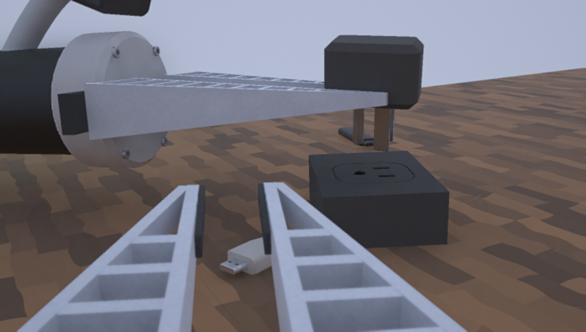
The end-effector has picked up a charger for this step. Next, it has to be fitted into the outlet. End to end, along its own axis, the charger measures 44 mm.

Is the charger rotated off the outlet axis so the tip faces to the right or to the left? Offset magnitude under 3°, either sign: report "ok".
ok
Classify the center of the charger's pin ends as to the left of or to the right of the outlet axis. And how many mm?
left, 0.5 mm
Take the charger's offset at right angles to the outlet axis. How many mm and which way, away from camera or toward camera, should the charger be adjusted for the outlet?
5.2 mm away from the camera.
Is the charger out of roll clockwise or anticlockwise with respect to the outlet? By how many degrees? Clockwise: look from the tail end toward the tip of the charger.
clockwise, 20.1°
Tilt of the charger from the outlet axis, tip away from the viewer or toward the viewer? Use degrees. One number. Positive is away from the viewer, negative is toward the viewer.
6.9
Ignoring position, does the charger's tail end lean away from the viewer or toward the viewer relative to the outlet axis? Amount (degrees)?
toward, 6.9°
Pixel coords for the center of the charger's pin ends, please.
(371,144)
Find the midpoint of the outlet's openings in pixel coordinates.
(372,172)
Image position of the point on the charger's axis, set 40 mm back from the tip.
(374,50)
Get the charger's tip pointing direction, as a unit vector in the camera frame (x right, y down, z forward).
[0.03, 0.92, 0.38]
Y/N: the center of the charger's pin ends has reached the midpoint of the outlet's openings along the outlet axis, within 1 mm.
no
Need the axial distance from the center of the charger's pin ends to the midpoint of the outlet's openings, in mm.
13.9 mm
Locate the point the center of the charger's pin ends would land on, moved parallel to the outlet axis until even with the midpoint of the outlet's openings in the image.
(371,175)
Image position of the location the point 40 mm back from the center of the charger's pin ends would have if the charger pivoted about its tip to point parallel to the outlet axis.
(372,49)
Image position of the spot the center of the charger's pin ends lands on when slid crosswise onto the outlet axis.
(372,141)
